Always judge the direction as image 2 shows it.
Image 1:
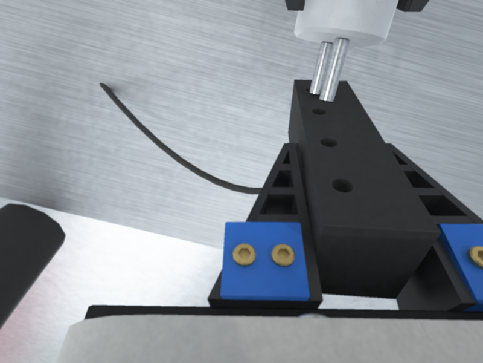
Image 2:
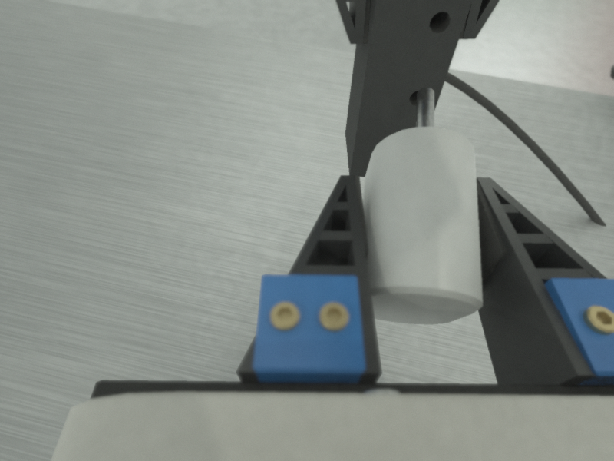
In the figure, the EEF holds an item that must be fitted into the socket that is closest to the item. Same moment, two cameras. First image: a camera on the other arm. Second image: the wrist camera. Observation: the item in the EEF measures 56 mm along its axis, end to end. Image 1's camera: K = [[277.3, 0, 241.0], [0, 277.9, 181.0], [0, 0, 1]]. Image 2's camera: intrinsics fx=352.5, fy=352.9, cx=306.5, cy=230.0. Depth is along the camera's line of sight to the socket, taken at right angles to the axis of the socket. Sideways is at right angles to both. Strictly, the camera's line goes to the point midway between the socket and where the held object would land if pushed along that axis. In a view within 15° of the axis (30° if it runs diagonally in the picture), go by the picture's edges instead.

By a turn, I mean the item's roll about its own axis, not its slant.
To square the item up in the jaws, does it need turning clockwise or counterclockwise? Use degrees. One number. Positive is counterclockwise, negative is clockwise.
-1

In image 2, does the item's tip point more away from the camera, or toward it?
away
